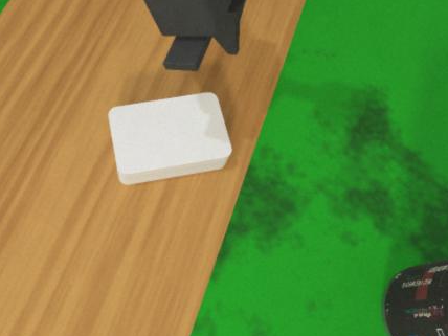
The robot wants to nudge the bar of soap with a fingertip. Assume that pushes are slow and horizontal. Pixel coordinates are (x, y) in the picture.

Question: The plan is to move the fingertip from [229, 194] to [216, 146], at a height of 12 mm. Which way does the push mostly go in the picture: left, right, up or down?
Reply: up

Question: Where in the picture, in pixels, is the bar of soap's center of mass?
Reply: [168, 138]

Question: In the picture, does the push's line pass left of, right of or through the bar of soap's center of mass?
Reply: Right of it

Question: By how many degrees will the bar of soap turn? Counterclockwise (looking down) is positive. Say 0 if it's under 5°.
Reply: 23
